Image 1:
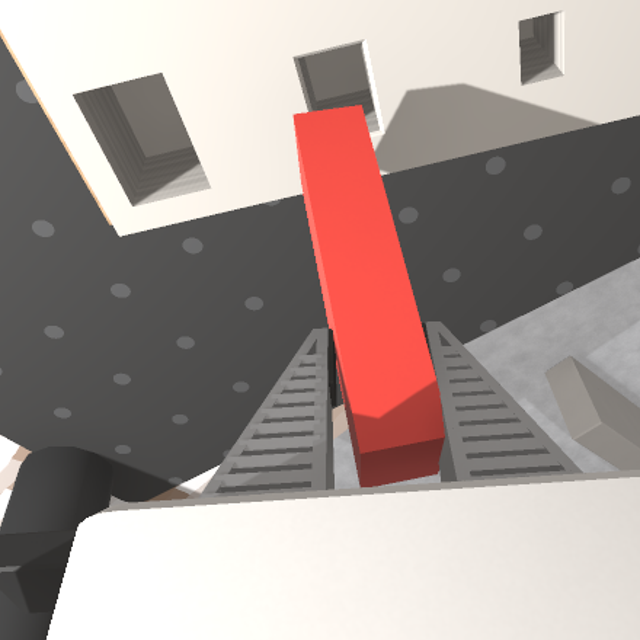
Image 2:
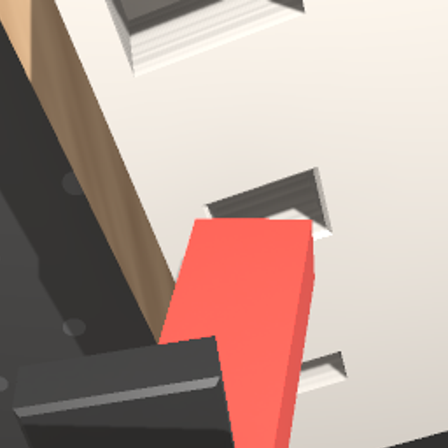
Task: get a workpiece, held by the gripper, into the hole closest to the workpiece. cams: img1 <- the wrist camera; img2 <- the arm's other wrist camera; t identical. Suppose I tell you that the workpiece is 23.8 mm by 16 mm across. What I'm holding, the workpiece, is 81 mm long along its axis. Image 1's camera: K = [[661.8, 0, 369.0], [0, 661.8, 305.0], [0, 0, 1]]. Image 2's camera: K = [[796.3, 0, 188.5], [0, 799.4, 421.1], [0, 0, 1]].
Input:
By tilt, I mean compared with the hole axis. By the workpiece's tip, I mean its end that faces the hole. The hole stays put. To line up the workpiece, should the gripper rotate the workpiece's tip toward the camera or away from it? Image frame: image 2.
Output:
Rotate the tip 2.3° away from the camera.
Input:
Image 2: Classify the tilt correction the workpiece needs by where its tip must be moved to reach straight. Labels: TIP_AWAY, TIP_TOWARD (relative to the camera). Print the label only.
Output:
TIP_AWAY
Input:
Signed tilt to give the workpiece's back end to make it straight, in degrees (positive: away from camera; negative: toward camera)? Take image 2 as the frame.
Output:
-2.3°
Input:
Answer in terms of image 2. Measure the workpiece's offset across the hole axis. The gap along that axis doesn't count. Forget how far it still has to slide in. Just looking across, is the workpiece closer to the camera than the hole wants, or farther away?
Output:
closer
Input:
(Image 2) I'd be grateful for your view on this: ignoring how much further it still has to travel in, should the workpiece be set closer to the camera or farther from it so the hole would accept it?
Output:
farther
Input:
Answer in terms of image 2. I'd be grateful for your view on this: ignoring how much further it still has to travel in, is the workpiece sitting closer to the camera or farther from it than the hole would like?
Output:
closer
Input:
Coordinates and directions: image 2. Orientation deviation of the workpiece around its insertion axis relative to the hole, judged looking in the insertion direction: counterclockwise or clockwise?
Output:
clockwise
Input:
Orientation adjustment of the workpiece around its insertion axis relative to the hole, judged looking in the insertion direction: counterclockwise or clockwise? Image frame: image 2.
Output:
counterclockwise
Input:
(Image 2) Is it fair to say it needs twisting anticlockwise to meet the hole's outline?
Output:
Yes
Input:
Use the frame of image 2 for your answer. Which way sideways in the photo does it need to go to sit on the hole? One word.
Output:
right
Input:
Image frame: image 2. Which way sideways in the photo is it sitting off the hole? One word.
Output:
left
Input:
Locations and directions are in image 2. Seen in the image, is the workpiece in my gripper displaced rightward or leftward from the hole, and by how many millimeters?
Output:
Leftward, 4.3 mm
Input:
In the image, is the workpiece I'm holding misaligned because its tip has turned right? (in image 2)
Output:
Yes
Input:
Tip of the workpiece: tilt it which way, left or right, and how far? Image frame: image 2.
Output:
18.4° to the left
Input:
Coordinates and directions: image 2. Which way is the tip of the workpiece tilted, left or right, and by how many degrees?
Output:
Right, 18.4 degrees
